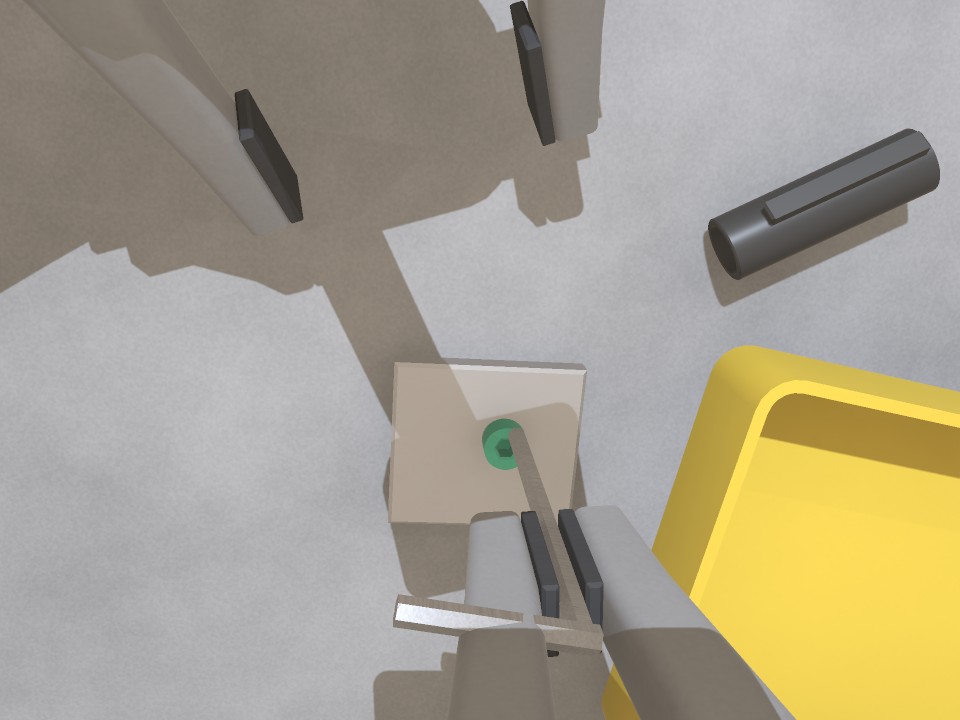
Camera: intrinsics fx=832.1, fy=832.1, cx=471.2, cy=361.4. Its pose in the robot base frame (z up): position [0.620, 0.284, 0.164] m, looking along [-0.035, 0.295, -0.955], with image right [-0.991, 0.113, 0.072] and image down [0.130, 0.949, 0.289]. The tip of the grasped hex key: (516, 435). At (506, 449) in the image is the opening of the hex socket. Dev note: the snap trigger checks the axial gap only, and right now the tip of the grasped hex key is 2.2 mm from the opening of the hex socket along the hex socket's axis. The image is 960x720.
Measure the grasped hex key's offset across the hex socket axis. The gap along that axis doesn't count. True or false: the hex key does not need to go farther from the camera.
False
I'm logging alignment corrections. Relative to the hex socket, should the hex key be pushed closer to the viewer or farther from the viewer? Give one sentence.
It should be pushed farther from the viewer.
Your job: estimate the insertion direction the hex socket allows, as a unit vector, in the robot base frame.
[0.00, 0.00, -1.00]
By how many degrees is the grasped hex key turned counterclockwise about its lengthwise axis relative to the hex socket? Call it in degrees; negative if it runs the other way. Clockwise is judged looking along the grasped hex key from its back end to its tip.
-9
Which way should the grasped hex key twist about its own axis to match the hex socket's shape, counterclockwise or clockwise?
Counterclockwise
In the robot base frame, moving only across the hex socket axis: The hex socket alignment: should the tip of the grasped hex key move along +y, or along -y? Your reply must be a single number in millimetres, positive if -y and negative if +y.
-3.6
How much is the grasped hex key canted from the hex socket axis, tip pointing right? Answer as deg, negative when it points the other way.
0
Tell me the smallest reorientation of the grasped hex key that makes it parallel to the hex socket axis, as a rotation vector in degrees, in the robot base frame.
[0, 0, 0]
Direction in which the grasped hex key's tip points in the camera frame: [-0.07, -0.29, 0.95]
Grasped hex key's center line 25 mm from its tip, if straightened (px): (535, 491)
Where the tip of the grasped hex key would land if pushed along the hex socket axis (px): (515, 431)
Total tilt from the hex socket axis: 0°
